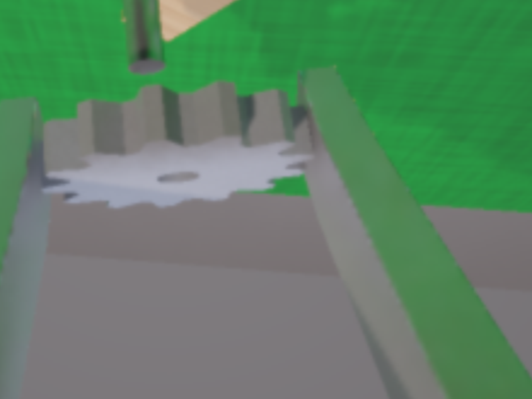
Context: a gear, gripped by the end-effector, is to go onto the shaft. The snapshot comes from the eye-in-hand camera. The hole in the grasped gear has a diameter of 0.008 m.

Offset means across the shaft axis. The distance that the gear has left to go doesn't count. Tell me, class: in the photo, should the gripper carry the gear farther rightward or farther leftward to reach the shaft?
It should carry it farther leftward.
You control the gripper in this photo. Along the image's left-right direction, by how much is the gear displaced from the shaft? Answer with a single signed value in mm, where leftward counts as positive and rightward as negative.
-3.9 mm
